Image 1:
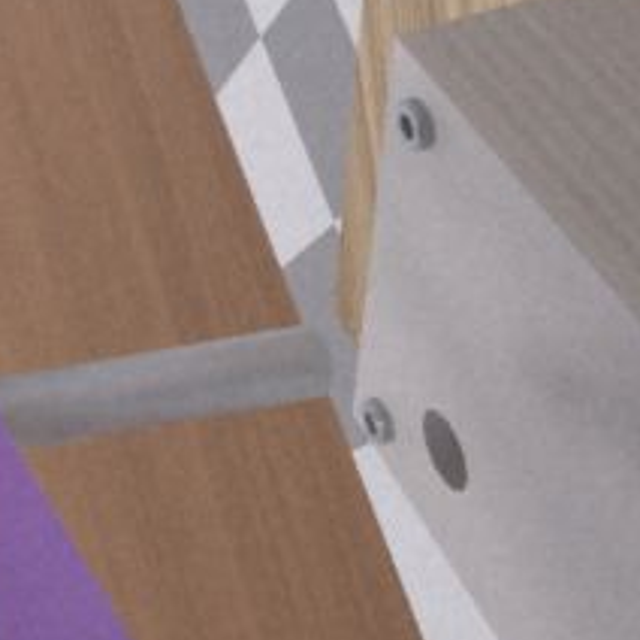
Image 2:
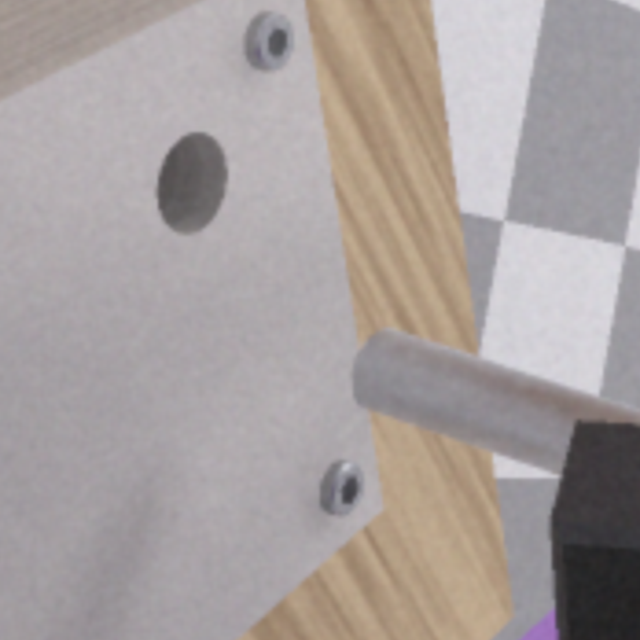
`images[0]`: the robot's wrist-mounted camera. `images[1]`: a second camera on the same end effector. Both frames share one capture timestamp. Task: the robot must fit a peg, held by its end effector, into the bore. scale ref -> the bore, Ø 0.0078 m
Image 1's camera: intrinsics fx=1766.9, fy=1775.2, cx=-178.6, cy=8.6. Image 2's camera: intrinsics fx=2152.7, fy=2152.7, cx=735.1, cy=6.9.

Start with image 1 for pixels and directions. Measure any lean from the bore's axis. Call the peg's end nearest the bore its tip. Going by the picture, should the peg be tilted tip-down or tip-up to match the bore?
tip-up

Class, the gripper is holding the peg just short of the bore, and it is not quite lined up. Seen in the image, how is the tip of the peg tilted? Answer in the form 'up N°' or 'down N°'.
down 5°

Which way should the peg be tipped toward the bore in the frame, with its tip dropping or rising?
rising

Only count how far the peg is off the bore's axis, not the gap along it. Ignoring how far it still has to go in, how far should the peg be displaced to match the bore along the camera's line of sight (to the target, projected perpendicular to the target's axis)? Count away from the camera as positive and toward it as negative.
+10.6 mm

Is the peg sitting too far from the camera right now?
No

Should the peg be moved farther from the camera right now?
Yes

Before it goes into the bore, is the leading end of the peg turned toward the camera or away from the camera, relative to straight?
away

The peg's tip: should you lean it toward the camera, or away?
toward

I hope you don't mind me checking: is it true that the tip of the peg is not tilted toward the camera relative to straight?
Yes

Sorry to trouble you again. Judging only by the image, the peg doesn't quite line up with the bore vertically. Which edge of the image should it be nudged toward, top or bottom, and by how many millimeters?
Bottom, 10.6 mm

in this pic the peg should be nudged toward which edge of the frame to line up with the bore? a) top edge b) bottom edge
b

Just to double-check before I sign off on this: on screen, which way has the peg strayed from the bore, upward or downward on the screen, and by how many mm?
Upward, 10.6 mm
